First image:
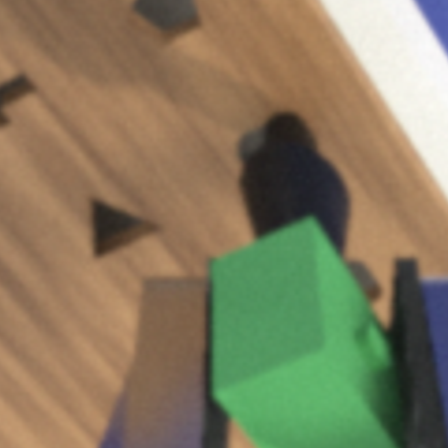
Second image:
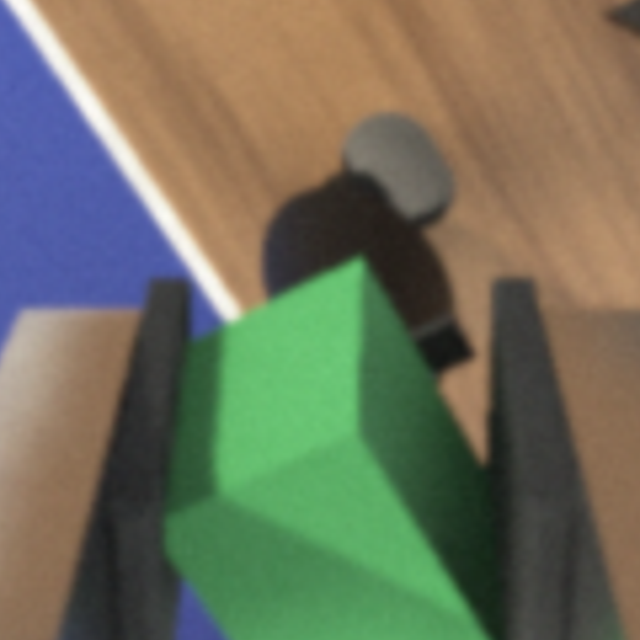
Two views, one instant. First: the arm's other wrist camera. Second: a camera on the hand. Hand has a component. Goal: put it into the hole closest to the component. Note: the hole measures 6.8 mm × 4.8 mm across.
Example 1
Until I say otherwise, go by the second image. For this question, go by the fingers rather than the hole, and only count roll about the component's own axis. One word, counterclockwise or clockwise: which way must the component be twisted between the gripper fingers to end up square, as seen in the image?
clockwise
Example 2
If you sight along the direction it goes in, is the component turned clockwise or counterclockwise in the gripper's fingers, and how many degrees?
Counterclockwise, 29 degrees
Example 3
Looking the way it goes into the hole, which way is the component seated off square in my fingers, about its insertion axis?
Counterclockwise
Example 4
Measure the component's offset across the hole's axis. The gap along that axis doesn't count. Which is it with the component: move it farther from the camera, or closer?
Move it closer to the camera, 2.4 mm.
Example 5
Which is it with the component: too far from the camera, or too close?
Too far from the camera, 2.4 mm.
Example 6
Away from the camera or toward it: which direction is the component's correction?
Toward the camera.
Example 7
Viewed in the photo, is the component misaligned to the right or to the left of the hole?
Left
